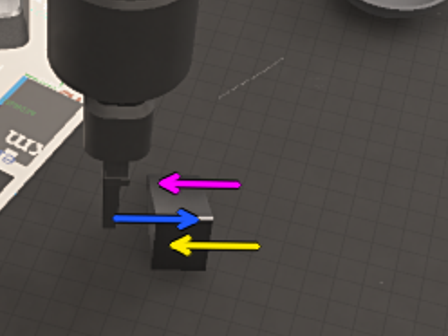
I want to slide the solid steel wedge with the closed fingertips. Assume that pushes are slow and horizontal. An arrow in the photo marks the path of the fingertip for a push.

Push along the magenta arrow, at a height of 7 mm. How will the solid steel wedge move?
It slides, and turns counterclockwise by about 35° (seen from above).
